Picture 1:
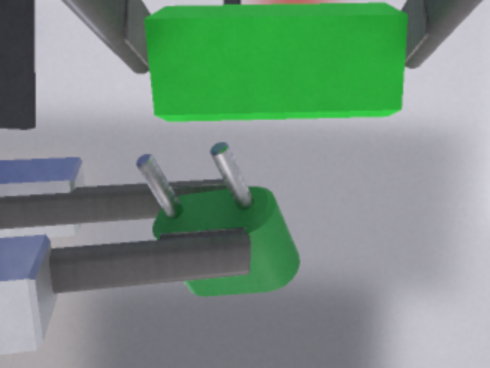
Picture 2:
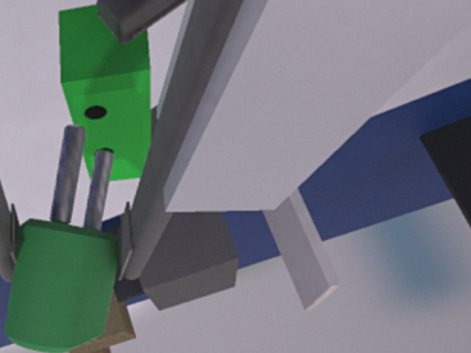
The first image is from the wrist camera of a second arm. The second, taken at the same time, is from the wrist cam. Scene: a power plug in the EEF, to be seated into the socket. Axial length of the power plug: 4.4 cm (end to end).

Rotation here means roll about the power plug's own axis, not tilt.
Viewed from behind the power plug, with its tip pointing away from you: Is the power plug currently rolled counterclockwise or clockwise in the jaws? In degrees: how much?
23.1° counterclockwise
